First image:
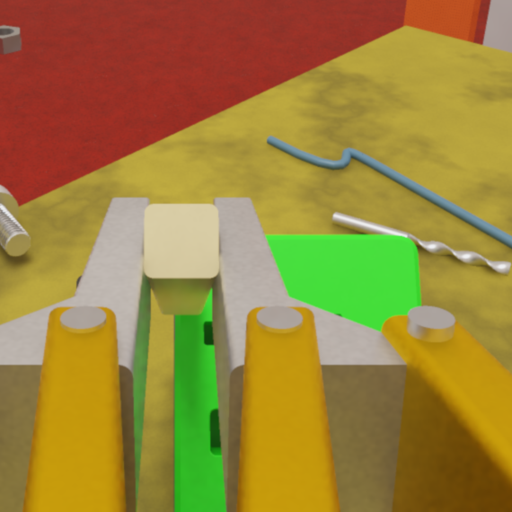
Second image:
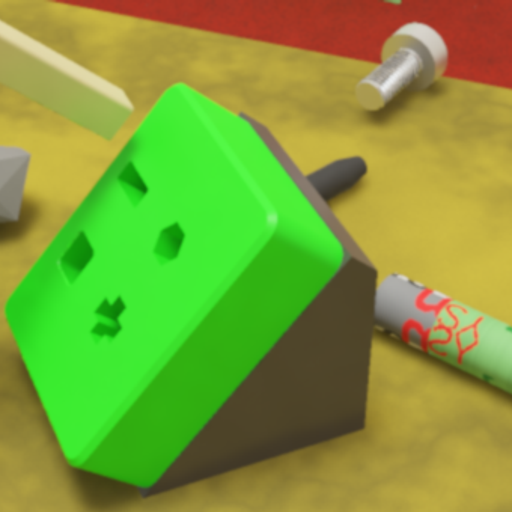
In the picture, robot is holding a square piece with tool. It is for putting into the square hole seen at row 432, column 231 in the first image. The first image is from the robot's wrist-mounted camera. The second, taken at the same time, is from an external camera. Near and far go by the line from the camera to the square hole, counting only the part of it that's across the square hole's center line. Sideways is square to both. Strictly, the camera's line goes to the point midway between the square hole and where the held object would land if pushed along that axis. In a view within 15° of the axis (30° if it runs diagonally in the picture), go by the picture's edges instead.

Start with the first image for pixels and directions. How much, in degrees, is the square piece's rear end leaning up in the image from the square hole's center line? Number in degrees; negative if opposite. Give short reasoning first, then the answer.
Tip at (181, 293)
50 mm back along its center line: (181, 269)
If it were straight, that would be at (180, 268)
The difference has a component of 0.4 px down in the image
At about 6.08 px/mm, that's 0.4 / 6.08 = 0.1 mm
Its rear end leans asin(0.1 / 50) = 0° that way
=> 0
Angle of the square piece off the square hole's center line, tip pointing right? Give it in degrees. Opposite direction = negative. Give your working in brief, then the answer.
Tip at (181, 293)
50 mm back along its center line: (181, 269)
If it were straight, that would be at (180, 268)
The difference has a component of 0.9 px right
At about 6.07 px/mm, that's 0.9 / 6.07 = 0.1 mm
Its rear end leans asin(0.1 / 50) = 0° that way
=> 0
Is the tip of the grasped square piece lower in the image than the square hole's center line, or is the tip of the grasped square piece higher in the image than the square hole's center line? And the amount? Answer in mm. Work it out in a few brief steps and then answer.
Tip at (181, 293), square hole at (231, 432)
Gap along the axis ≈ 6.9 mm
Pushed straight in, it lands at (181, 296)
Its miss has a component of 136.4 px up in the image
Scale that way ≈ 4.52 px/mm
Offset = 136.4 / 4.52 = 30.2 mm
=> Higher, 30.2 mm
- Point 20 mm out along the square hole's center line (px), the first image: (237, 440)
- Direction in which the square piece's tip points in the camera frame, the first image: [0.00, 0.23, 0.97]
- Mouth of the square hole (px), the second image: (75, 257)
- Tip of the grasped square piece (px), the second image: (114, 115)
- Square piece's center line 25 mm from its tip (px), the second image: (23, 65)
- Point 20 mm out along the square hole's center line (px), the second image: (3, 225)
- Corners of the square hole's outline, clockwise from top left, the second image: (81, 229), (95, 254), (69, 286), (56, 261)
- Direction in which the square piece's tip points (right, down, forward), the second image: [0.68, 0.29, 0.67]
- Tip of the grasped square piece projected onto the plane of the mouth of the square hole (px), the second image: (138, 128)
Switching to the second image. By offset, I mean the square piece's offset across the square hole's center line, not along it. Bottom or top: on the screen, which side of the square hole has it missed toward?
top
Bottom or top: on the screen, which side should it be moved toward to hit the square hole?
bottom
